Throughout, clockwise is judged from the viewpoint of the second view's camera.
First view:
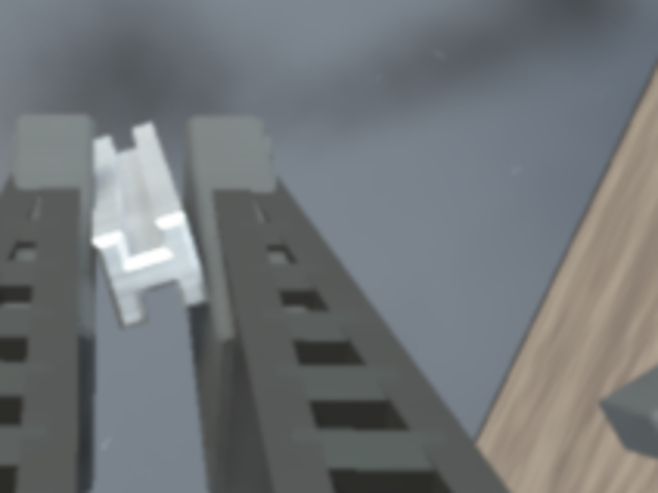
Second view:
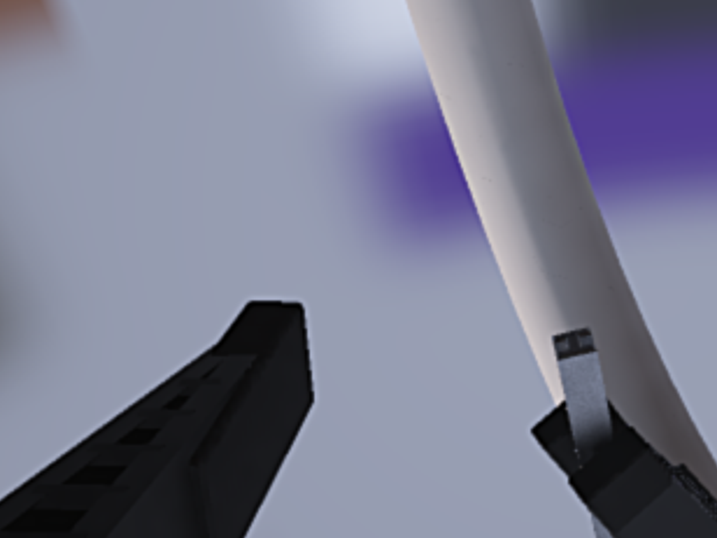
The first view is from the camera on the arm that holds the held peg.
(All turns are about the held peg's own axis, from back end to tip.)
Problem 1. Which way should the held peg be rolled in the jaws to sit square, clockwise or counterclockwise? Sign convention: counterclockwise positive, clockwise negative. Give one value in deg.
18
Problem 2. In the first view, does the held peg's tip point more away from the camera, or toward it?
away
